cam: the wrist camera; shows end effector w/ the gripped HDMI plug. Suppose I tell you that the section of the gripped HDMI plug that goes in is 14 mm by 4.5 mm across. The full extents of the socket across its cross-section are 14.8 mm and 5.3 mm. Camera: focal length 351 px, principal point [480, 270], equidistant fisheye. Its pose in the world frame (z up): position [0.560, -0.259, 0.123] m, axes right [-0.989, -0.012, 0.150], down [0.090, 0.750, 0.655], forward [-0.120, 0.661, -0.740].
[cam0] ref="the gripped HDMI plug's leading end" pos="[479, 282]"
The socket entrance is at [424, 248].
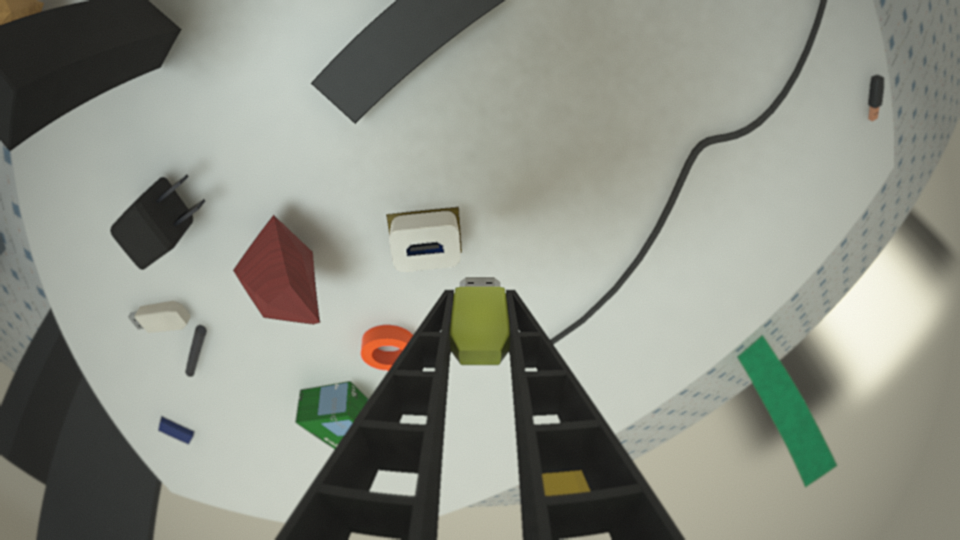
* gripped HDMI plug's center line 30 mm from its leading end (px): [479, 337]
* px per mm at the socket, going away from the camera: 2.3
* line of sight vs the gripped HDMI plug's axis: 30 degrees
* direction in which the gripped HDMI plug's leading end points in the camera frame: [0.00, -0.48, 0.88]
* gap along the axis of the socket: 20.9 mm
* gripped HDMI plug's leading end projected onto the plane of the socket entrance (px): [472, 252]

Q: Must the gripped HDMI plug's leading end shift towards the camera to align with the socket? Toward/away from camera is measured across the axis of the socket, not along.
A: yes

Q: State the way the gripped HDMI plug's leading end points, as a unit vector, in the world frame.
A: [-0.15, 0.22, -0.96]

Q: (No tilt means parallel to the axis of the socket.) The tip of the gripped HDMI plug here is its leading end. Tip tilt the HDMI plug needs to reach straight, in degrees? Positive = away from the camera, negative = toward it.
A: -5°

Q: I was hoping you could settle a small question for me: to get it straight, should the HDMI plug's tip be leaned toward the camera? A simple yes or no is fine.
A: Yes

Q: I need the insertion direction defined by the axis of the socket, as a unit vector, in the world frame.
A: [0.00, 0.15, -0.99]

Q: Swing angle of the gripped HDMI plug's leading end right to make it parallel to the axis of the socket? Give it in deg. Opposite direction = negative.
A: -8

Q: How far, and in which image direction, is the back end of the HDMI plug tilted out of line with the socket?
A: 8° to the left
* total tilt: 10 degrees
